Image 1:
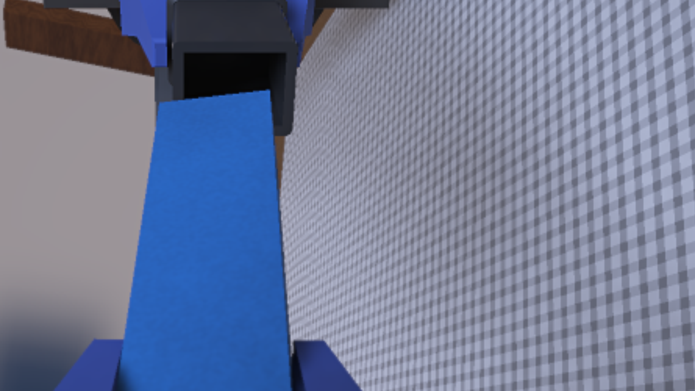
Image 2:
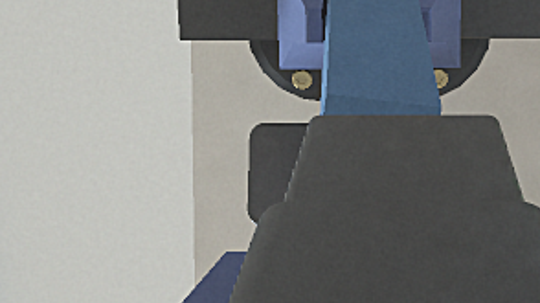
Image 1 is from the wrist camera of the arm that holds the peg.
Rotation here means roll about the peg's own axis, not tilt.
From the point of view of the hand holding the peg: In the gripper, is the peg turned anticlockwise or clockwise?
Anticlockwise
